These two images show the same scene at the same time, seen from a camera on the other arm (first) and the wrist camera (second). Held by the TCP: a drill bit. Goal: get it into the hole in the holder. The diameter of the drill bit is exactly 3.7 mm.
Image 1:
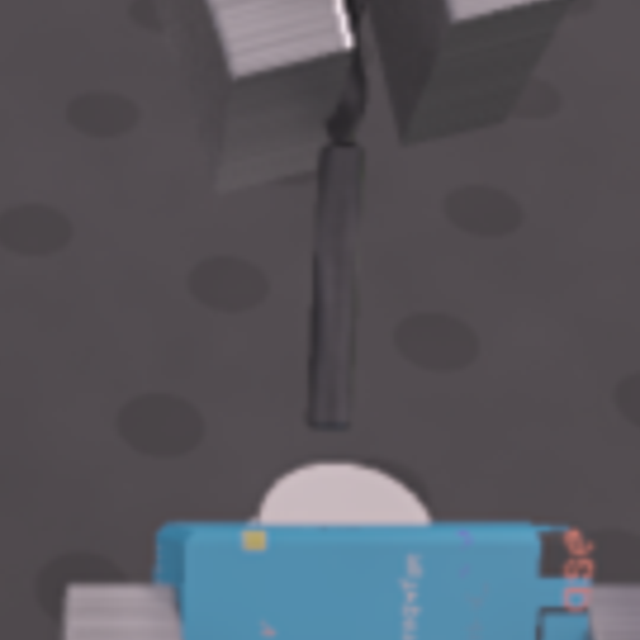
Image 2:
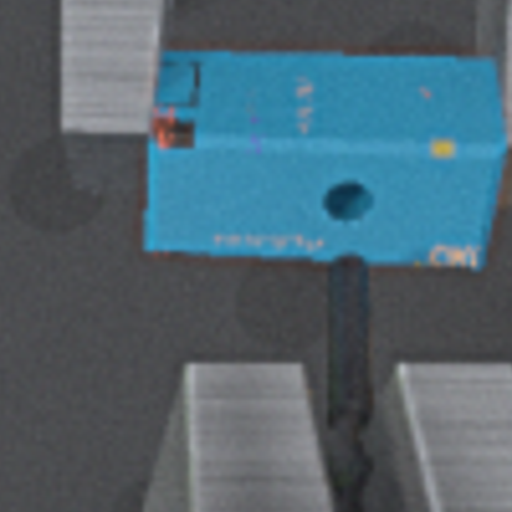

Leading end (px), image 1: [328, 428]
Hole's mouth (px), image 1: [331, 527]
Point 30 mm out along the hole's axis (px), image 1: [348, 159]
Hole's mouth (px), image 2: [348, 202]
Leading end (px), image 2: [348, 267]
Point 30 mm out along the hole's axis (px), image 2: [351, 394]
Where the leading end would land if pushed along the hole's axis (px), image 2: [347, 219]
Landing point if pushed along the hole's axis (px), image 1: [324, 526]
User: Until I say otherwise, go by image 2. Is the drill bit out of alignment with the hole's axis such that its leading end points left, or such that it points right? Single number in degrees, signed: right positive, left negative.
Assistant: 0
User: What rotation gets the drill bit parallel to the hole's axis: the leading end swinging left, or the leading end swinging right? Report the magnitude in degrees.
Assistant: 0°
